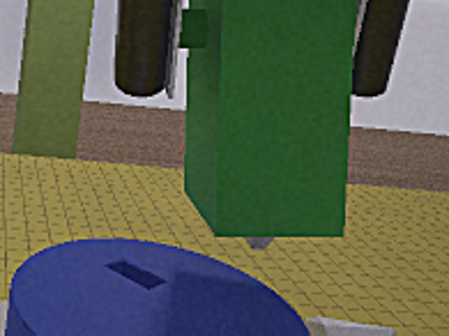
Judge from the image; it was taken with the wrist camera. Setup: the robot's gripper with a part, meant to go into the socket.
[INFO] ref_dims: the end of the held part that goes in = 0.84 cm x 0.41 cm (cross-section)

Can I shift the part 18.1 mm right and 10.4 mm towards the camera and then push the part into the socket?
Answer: No. That move goes the wrong way. Tilt the part's tail end 7 degrees right, pivoting on its tip. Roll it 44 degrees counterclockwise, as seen from its tail end. Shift the part 18.1 mm left and 10.4 mm towards the camera. Then push it straight in.
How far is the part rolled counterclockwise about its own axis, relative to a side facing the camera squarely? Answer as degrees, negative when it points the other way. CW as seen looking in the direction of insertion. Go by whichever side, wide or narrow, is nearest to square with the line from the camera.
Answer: +19
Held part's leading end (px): [254, 245]
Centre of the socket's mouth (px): [135, 273]
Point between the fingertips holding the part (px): [246, 83]
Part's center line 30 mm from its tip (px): [261, 68]
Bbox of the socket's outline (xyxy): [106, 259, 165, 288]
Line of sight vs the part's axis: 68 degrees
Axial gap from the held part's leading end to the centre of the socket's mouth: 5.0 mm
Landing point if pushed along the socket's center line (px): [250, 272]
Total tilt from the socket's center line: 7 degrees
